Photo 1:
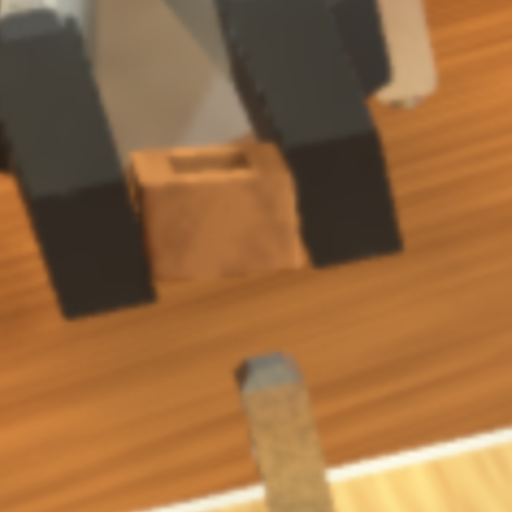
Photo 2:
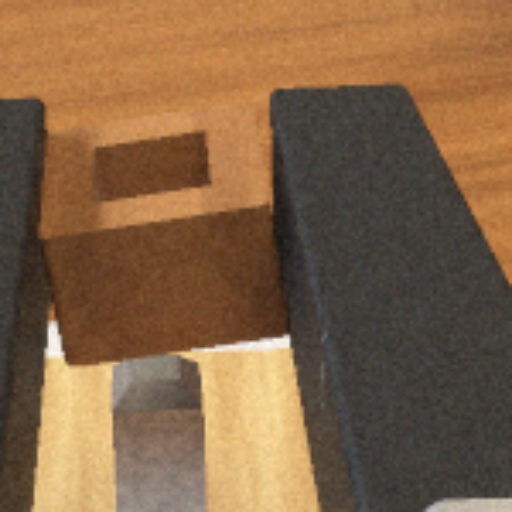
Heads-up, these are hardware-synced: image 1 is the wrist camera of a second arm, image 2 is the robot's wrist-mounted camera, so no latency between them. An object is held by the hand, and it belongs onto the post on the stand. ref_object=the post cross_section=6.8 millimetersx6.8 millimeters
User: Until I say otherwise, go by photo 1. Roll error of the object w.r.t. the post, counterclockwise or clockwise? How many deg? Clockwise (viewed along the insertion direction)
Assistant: Clockwise, 0.4°
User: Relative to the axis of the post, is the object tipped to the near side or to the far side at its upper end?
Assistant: Far side
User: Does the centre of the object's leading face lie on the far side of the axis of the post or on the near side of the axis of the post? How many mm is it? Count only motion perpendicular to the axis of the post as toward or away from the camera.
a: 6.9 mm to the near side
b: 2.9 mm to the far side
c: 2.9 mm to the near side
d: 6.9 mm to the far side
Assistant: d
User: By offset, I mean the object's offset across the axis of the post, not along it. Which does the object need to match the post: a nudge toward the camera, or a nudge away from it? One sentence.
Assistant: It needs a nudge toward the camera.
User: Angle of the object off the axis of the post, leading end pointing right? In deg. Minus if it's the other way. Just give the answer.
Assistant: -7.3
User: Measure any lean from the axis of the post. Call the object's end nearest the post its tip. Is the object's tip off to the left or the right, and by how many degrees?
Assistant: The left, 7.3°
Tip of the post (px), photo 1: (264, 361)
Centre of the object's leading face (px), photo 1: (220, 258)
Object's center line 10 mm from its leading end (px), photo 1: (209, 164)
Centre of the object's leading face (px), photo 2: (174, 293)
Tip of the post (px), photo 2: (155, 367)
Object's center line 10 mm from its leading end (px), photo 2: (150, 167)
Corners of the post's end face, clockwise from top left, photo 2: (131, 356), (178, 355), (180, 378), (132, 380)
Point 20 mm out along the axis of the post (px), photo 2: (145, 118)
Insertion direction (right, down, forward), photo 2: [0.05, 0.97, 0.23]
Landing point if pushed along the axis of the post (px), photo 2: (179, 415)
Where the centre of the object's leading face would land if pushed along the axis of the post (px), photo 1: (241, 341)
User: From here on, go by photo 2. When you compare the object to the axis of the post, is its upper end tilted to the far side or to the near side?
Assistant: Near side
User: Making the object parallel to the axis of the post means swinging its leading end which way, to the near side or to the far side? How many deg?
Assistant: Near side, 4.9°
